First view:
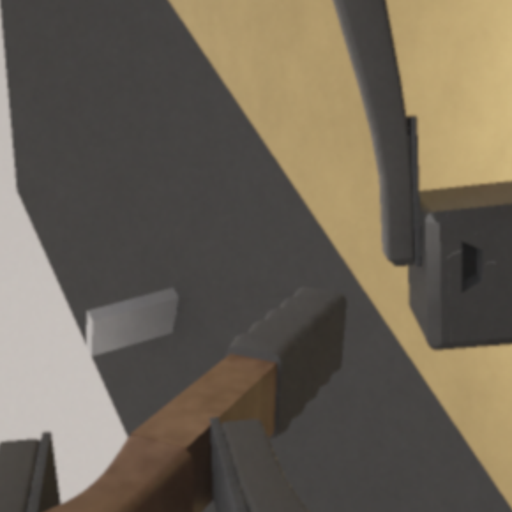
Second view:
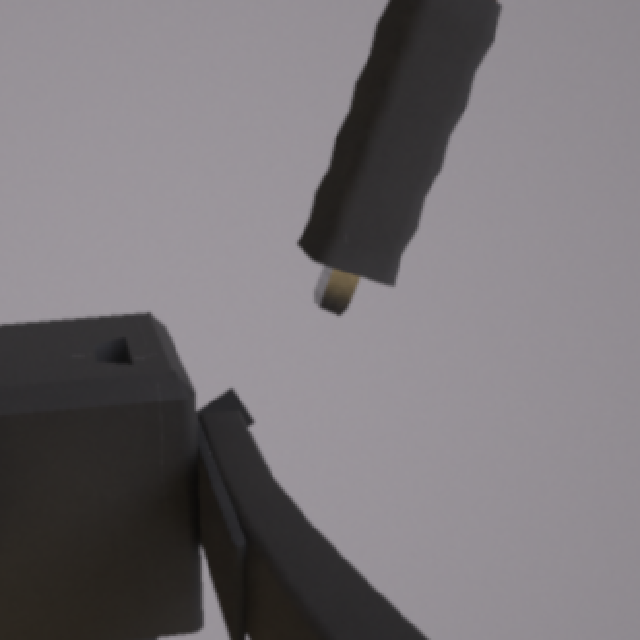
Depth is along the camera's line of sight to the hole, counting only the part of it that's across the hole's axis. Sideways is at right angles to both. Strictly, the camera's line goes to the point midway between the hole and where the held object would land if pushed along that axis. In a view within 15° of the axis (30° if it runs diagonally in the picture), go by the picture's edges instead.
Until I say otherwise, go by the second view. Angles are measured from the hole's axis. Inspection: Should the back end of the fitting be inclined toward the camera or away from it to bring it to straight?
The back end should be inclined 4° toward the camera.
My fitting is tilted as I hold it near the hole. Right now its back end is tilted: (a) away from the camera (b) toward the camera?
a
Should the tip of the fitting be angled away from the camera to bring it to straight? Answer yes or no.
yes
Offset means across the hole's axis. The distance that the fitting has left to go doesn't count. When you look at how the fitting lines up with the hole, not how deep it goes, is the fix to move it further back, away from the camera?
No
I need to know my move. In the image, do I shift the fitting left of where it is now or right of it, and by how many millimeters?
Left of it, 26.7 mm
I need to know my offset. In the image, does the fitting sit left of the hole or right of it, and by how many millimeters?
Right of it, 26.7 mm
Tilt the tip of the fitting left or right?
Right
